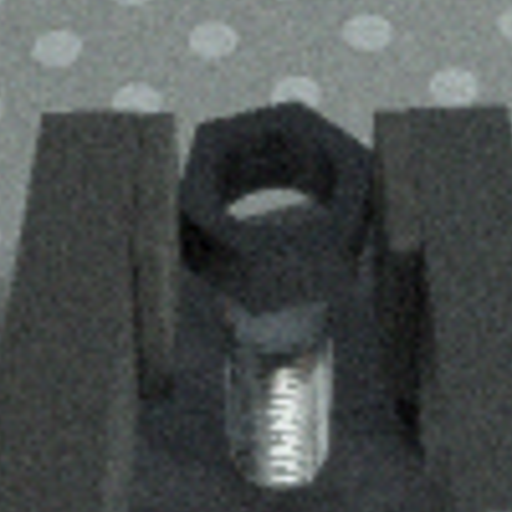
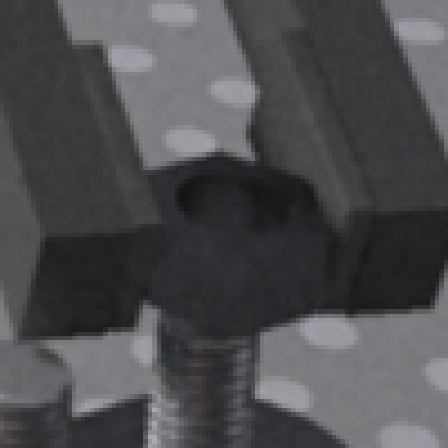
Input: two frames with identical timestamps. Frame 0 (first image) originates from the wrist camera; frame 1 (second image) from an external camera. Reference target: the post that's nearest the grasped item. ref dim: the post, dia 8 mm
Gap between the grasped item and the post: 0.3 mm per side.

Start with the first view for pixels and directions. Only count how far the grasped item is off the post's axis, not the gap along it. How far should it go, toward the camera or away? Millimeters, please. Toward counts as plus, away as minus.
+2.9 mm
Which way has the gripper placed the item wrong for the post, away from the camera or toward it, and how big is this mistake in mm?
Away from the camera, 2.9 mm.
